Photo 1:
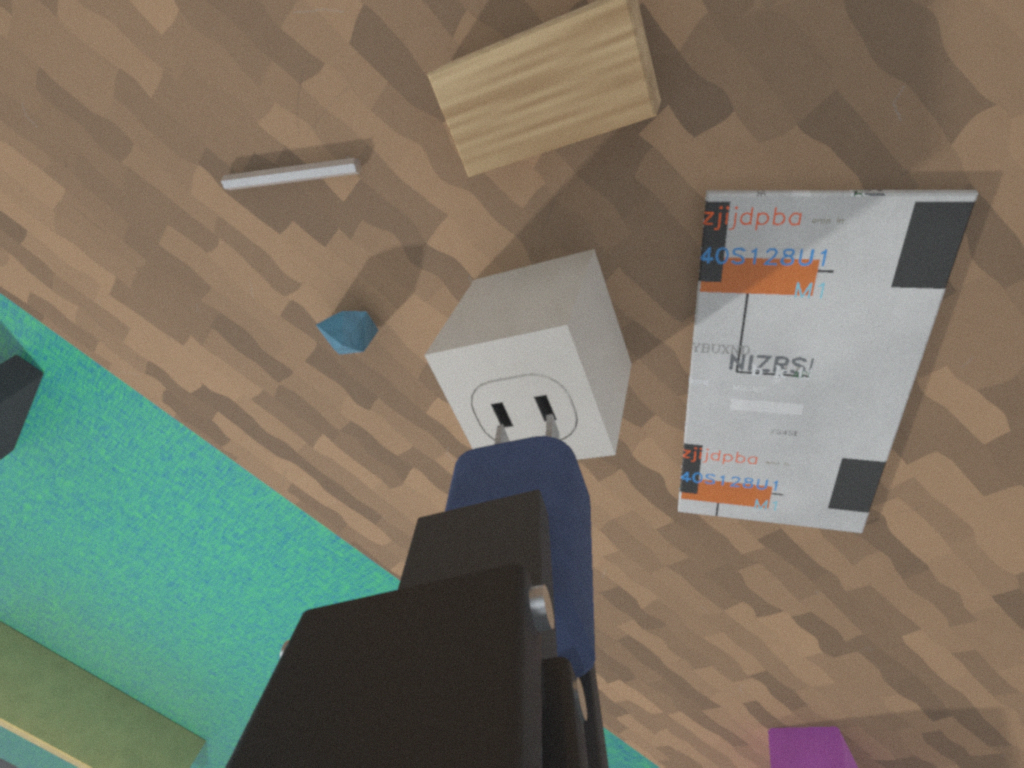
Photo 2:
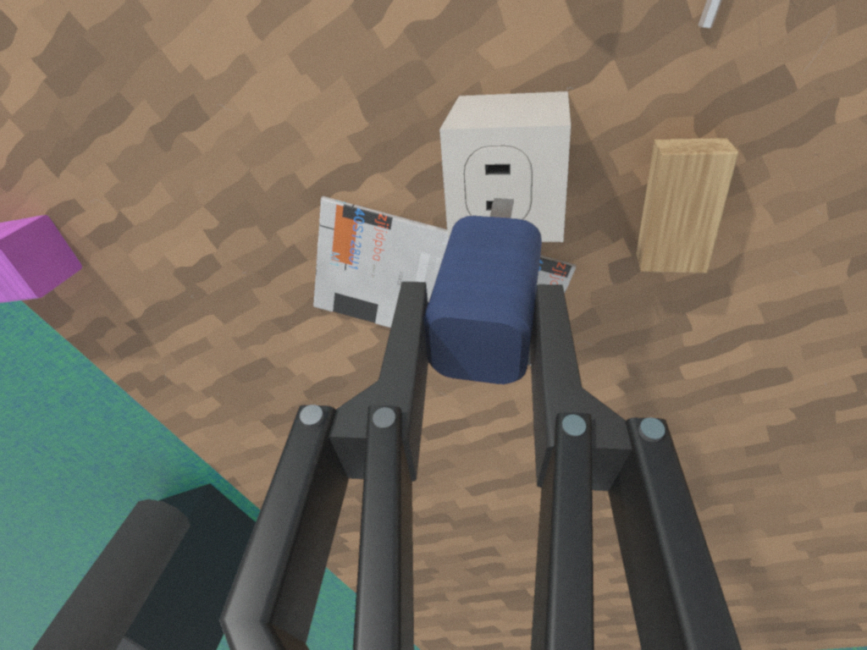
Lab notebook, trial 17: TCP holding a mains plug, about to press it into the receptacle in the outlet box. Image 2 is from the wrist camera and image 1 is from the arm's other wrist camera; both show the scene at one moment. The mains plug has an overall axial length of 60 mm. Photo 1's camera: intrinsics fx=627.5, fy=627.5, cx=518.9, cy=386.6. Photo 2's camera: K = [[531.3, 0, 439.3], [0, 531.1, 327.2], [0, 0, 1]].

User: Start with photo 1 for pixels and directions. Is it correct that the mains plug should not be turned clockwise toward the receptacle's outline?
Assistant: Yes

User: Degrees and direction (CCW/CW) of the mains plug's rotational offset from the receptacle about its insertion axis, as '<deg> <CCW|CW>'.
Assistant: 3.3 CW

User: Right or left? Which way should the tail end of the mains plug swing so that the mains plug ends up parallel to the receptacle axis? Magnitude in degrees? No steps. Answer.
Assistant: left, 9.2°

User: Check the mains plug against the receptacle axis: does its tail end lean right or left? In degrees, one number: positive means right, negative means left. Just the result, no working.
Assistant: 9.2

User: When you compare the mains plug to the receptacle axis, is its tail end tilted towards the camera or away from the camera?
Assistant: towards

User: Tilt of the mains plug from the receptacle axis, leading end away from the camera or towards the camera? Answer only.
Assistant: away

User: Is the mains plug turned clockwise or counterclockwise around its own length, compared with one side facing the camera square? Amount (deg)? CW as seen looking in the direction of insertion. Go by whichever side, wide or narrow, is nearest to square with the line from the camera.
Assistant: counterclockwise, 21.3°

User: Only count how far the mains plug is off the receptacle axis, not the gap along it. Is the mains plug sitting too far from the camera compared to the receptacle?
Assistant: No
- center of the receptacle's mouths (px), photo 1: (523, 411)
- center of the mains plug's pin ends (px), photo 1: (528, 428)
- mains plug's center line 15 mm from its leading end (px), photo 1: (524, 470)
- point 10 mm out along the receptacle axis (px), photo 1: (514, 435)
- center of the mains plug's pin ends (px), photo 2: (503, 216)
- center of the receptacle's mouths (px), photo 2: (497, 187)
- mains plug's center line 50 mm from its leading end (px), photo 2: (480, 325)
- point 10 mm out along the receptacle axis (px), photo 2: (495, 199)
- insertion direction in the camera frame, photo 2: [0.17, -0.59, 0.79]
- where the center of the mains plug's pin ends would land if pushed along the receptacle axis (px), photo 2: (506, 202)
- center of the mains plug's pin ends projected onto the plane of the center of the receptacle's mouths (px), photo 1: (538, 401)
